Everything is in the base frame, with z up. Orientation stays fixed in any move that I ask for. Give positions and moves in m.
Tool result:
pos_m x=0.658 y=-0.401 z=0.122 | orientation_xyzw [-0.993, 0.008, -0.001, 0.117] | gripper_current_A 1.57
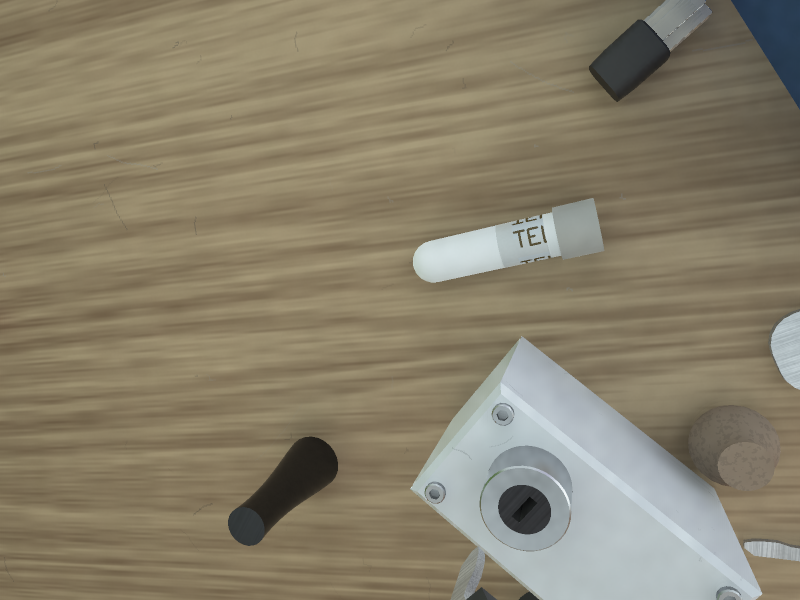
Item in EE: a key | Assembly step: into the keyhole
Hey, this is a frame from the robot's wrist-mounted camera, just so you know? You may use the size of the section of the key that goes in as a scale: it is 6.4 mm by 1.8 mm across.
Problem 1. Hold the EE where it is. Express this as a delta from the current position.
x=0.000 y=0.000 z=0.000
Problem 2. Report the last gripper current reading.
1.57 A
